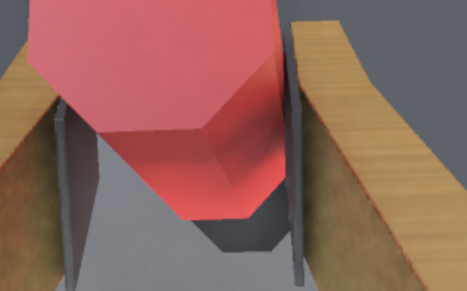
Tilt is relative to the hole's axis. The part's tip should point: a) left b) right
a

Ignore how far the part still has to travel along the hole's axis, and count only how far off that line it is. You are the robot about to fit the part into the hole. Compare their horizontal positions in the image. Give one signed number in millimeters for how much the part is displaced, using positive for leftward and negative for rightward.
+10 mm

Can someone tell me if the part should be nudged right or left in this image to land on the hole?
It should be nudged right.

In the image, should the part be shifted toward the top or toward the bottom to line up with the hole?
Toward the top

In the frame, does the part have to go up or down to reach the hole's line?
It has to go up in the frame.

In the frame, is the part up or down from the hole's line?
It's down from the line in the frame.
